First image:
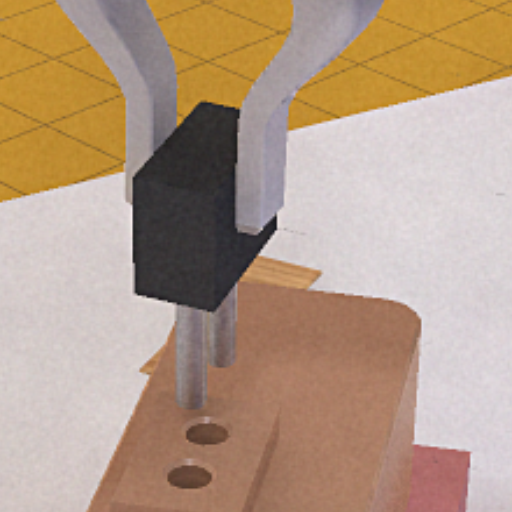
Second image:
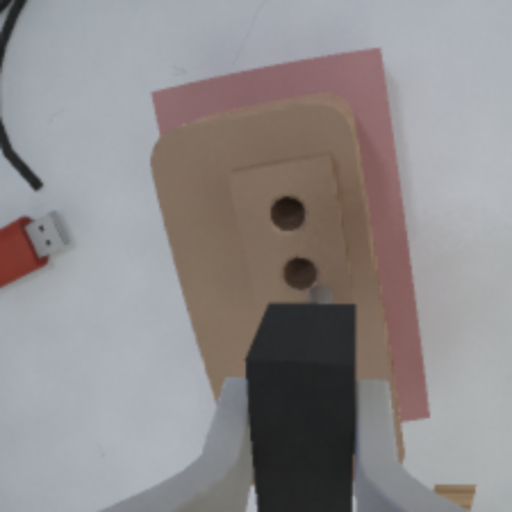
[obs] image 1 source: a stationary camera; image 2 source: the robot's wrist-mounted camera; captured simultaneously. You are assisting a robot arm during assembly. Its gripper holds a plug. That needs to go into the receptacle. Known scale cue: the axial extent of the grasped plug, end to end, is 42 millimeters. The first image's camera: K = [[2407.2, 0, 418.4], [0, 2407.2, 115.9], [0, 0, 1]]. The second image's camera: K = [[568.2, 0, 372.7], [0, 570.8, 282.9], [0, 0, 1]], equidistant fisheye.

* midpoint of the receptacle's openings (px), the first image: (198, 451)
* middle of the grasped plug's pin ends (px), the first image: (206, 379)
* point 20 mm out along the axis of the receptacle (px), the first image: (201, 337)
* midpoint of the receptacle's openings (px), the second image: (293, 245)
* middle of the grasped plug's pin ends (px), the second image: (320, 326)
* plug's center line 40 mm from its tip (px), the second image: (303, 441)
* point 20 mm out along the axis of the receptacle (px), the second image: (281, 285)
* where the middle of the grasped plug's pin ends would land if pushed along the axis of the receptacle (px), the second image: (320, 319)
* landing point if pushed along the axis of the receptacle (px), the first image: (206, 395)
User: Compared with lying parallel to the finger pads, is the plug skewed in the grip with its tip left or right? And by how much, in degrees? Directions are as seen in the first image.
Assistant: left, 1 degree
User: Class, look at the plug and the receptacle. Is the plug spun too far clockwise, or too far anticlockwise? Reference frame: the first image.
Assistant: clockwise
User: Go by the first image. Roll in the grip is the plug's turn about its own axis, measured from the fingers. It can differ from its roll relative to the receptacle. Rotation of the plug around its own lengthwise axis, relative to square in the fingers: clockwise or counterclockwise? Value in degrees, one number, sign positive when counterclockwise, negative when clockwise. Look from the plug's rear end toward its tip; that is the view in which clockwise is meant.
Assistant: 0
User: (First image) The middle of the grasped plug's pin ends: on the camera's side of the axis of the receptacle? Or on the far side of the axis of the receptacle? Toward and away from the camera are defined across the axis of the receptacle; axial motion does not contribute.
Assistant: far side
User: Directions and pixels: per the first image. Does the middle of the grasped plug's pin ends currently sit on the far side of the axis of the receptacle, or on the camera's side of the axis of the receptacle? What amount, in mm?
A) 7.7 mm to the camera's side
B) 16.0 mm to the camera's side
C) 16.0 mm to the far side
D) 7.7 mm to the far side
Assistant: C
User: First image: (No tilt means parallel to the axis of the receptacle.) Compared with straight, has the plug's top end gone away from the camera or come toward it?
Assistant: Toward
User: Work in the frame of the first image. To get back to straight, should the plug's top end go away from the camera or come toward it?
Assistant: Away
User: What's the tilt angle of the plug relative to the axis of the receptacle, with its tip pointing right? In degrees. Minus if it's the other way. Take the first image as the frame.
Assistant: 1
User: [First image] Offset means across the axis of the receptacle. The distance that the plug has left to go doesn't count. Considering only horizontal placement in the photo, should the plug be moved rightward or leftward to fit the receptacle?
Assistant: It should be moved leftward.
